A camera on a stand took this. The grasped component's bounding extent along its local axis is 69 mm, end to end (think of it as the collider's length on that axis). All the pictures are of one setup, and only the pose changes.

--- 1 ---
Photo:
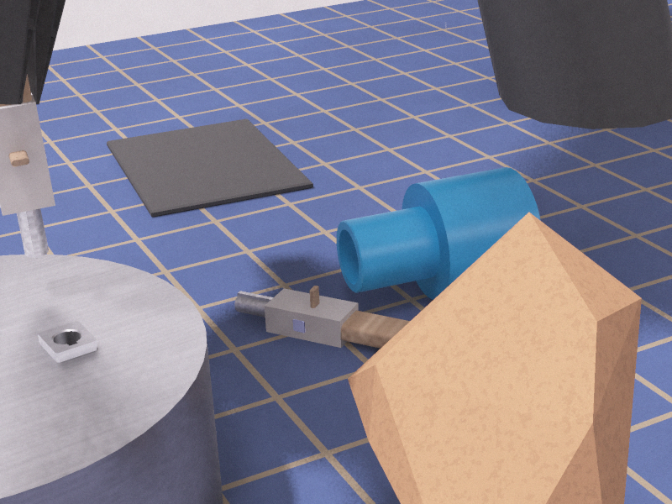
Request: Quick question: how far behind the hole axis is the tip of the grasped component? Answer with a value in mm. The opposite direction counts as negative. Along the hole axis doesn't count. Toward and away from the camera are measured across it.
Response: 26
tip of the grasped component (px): (37, 252)
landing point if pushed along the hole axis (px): (41, 279)
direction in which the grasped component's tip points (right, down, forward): [0.07, 0.90, 0.42]

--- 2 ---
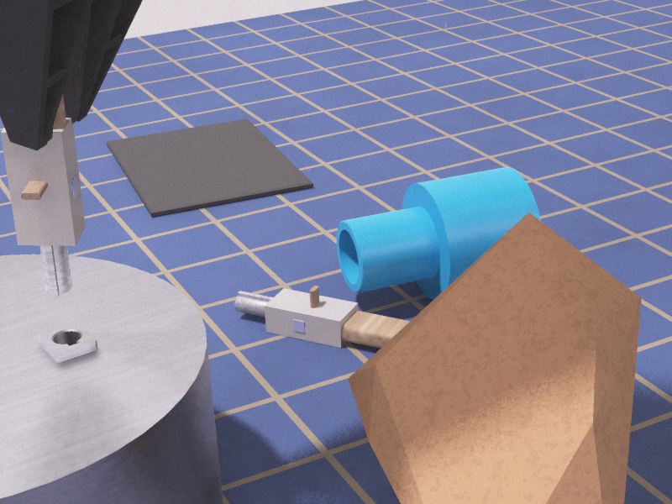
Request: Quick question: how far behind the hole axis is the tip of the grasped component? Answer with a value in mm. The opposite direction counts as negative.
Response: 0
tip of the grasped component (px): (59, 288)
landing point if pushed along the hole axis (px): (66, 336)
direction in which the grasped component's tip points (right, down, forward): [0.01, 0.89, 0.46]

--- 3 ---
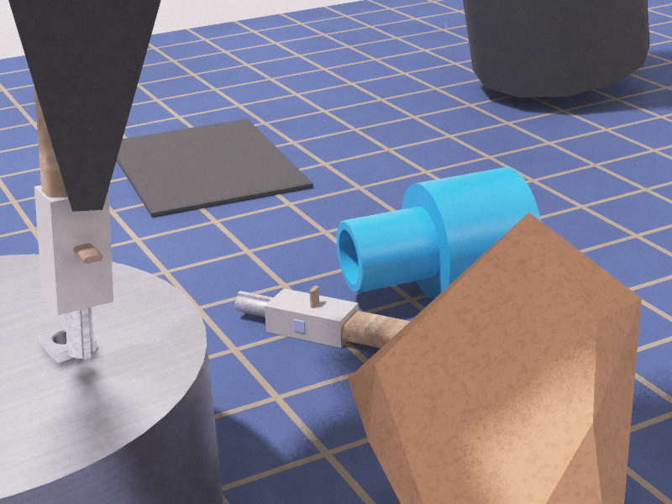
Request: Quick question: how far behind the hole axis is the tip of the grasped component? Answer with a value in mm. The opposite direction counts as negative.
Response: -8
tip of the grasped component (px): (81, 351)
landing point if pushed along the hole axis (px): (81, 354)
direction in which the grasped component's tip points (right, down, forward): [-0.05, 0.90, 0.44]

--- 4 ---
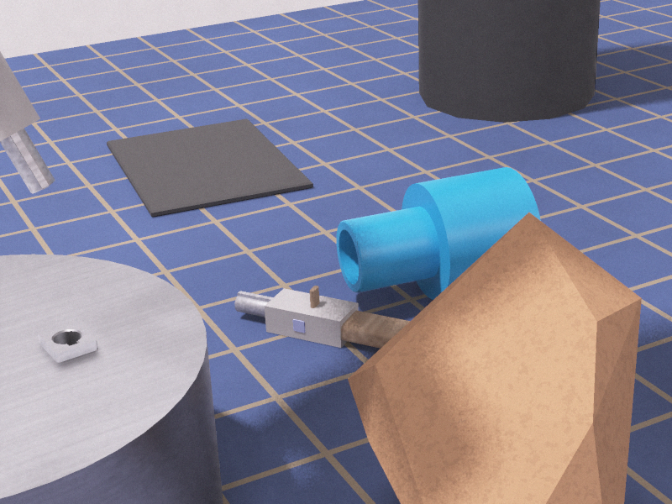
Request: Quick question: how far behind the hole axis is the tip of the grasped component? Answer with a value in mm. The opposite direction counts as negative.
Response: 0
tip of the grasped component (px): (43, 186)
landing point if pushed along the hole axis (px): (67, 336)
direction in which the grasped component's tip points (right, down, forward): [0.45, 0.85, 0.29]
